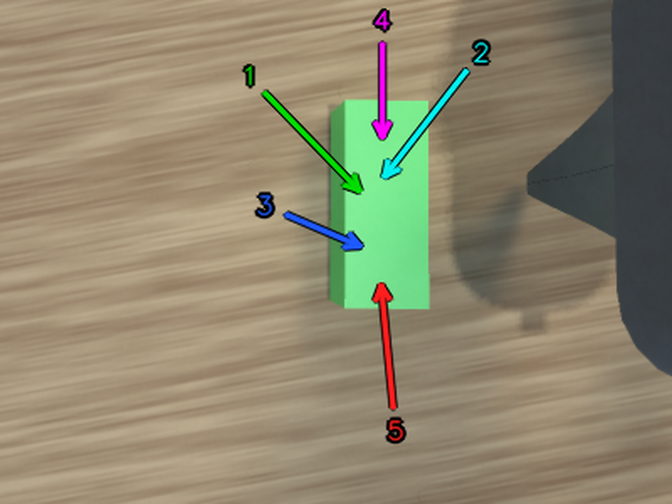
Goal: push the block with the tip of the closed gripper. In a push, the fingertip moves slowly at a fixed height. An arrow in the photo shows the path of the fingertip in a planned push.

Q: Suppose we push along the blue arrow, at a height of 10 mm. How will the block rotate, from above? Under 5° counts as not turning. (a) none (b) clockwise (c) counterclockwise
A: c
